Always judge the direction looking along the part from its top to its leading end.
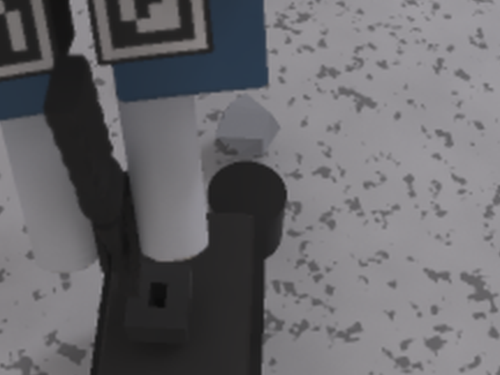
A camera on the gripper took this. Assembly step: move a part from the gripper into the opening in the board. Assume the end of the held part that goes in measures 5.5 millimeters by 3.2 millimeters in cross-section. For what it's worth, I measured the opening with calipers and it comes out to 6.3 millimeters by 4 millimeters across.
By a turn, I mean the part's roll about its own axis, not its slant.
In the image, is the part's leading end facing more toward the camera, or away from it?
away

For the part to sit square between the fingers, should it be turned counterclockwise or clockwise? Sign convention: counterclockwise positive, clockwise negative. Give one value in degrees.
10.0

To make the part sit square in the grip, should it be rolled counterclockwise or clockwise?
counterclockwise
